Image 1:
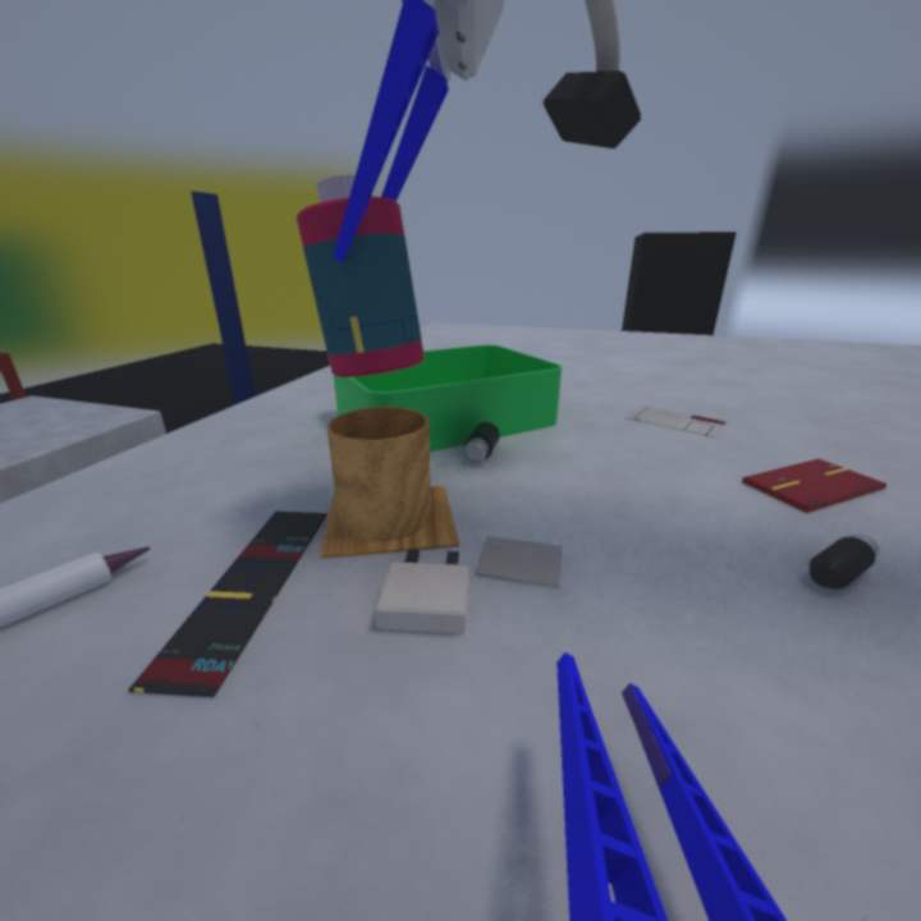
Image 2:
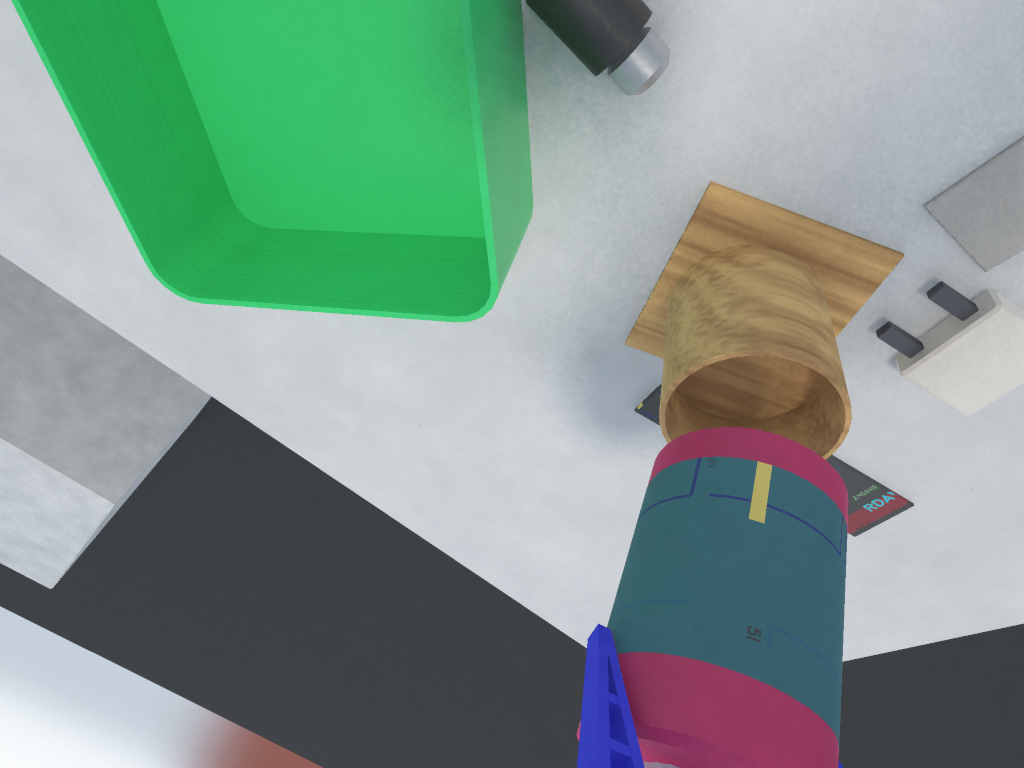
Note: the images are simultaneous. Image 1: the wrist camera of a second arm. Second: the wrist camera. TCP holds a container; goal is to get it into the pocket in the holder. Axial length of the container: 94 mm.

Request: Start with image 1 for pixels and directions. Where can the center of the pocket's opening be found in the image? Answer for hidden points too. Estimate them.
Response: [378, 422]

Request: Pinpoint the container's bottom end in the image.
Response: [379, 368]

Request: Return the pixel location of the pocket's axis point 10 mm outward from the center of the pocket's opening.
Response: [377, 405]

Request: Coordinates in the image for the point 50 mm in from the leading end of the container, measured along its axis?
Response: [361, 275]

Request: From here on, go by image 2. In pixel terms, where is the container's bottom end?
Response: [745, 484]

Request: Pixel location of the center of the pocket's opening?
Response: [751, 421]

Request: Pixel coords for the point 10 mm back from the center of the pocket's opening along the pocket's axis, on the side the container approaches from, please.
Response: [752, 443]

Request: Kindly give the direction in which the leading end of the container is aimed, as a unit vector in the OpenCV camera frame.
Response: [0.36, -0.69, 0.63]

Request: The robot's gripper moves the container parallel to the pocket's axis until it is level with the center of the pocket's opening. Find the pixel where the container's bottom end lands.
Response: [742, 411]

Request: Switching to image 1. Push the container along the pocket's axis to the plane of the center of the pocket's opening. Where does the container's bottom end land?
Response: [383, 419]

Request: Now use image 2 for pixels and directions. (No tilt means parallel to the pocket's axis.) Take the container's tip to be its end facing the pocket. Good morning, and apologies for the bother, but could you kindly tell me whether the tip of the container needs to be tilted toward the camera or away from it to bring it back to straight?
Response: Away

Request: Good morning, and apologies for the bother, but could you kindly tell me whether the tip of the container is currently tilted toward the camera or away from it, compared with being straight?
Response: Toward

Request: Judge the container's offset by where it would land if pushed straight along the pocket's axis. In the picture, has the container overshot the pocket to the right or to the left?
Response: It has overshot to the left.

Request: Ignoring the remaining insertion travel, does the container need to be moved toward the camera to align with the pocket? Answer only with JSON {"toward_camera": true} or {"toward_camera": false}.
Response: {"toward_camera": false}
